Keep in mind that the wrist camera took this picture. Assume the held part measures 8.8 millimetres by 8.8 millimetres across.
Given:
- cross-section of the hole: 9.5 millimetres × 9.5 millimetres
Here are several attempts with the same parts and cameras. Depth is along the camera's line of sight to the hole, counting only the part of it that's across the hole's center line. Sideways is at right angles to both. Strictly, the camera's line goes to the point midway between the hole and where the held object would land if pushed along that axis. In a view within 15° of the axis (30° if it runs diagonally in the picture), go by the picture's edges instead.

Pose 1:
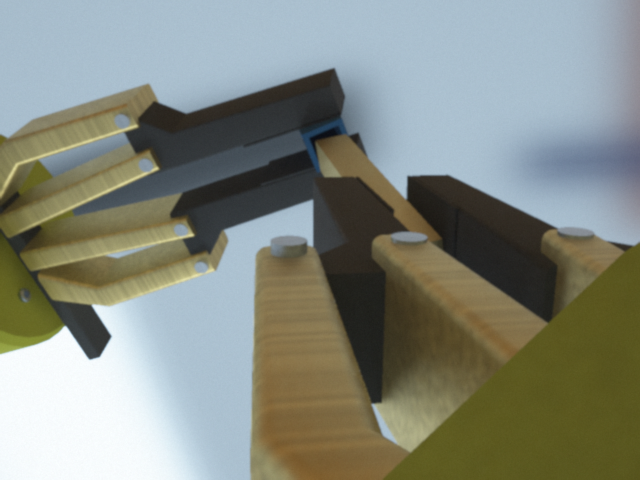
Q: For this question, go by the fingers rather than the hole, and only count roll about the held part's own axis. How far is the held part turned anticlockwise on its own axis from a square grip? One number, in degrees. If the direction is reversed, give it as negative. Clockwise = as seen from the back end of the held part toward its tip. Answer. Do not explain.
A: 11

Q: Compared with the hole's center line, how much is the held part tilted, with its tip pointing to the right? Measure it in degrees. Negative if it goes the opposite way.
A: -3

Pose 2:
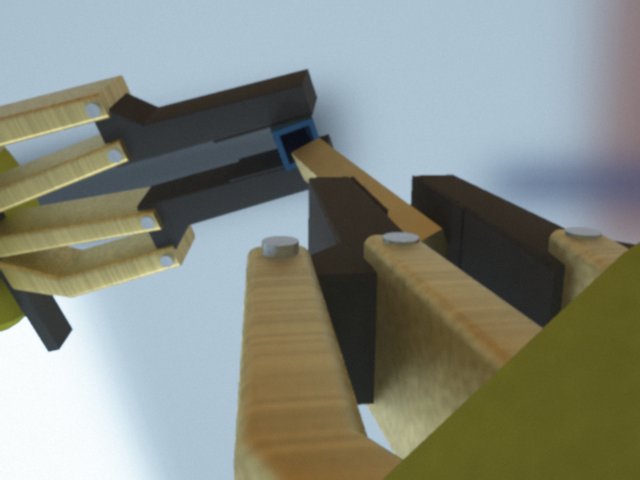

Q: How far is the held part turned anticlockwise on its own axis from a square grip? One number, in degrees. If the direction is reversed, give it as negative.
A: 26

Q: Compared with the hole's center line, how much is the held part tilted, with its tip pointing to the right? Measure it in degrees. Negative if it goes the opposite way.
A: -8

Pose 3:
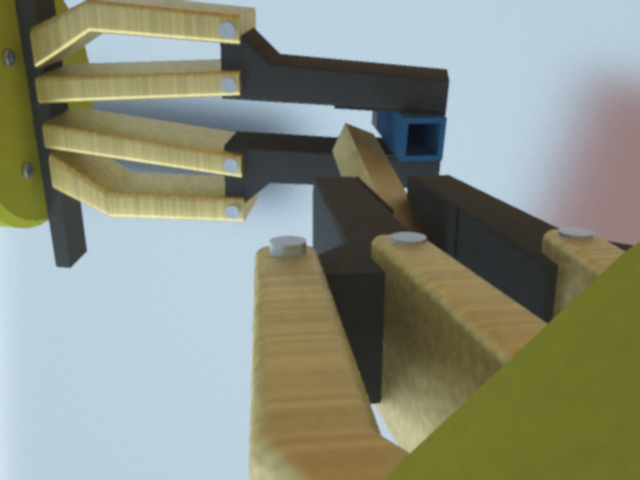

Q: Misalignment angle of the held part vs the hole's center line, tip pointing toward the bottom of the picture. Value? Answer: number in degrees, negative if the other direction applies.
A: -2

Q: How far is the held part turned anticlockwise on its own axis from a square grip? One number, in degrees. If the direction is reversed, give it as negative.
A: -21

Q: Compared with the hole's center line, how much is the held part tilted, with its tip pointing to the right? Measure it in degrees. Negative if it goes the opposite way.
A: 2

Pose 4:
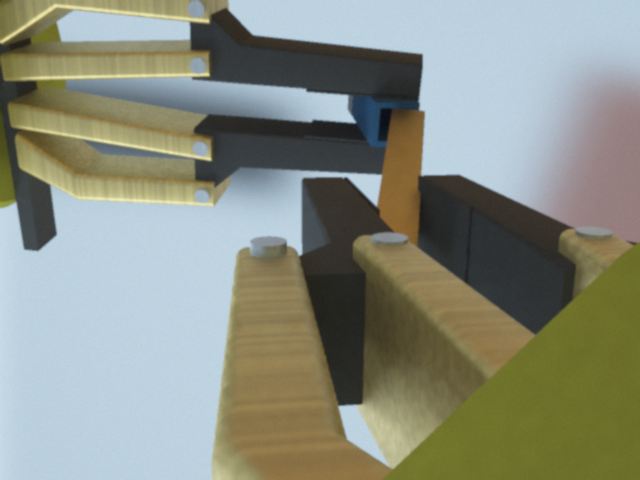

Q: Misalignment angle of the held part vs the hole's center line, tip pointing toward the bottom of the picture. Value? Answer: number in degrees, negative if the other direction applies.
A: -8

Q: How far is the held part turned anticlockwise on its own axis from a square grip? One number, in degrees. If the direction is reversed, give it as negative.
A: 1

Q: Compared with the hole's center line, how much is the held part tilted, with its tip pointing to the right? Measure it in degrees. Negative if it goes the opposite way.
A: 16

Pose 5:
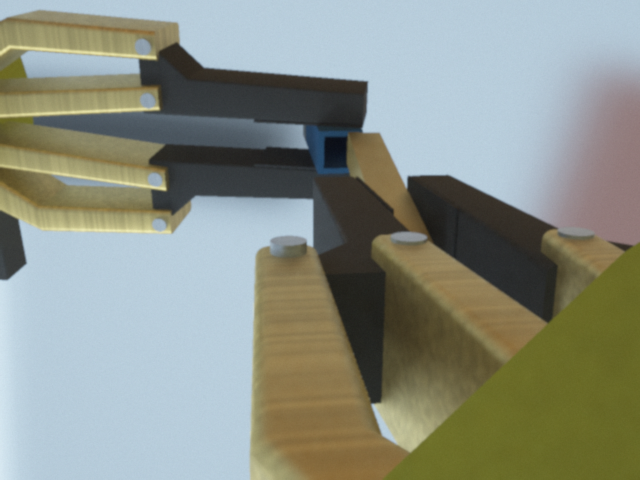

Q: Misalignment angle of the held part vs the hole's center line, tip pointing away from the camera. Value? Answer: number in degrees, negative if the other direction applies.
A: 2

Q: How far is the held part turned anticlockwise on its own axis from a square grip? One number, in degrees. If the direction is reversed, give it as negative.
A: 0

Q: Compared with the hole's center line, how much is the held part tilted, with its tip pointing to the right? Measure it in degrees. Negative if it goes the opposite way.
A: 4

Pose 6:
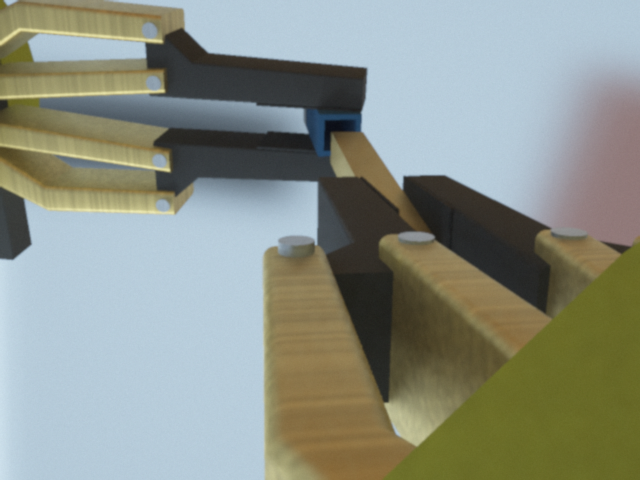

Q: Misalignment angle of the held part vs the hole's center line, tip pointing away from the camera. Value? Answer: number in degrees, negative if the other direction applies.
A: 0

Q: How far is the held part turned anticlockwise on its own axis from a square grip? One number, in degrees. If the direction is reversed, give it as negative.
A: 0

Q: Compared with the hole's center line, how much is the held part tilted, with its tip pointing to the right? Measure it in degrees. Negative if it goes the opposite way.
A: 0

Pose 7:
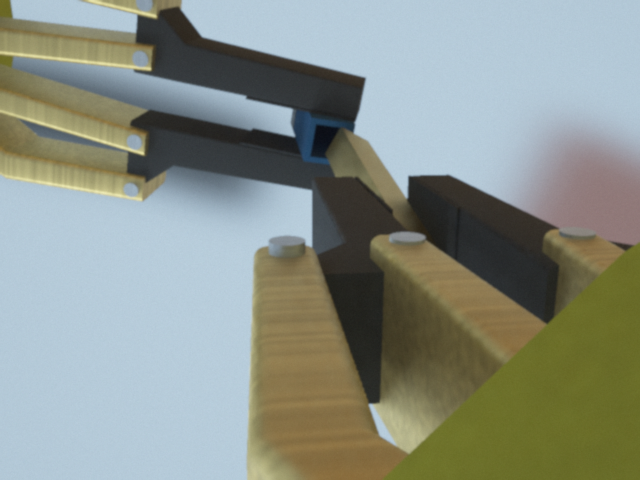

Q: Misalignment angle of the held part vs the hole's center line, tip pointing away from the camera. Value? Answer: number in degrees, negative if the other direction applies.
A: 0

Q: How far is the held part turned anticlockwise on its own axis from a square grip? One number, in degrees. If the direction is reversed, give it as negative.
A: -28

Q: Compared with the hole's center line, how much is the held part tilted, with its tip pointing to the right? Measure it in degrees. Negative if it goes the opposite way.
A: 0

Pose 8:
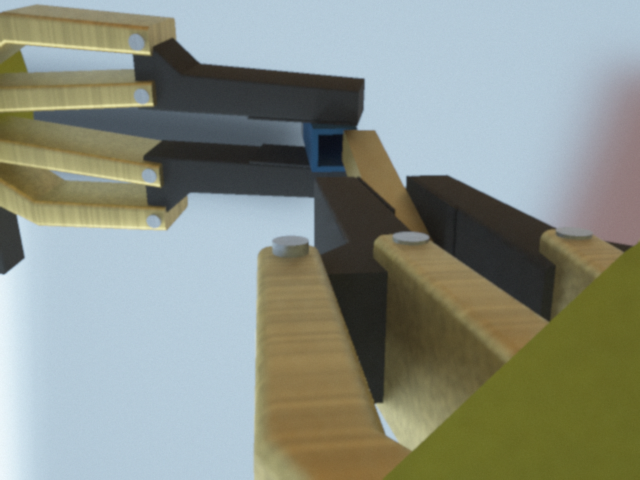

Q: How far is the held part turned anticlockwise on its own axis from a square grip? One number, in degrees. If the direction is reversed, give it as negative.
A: 0

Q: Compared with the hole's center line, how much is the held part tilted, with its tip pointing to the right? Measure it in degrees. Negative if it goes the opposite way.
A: 2
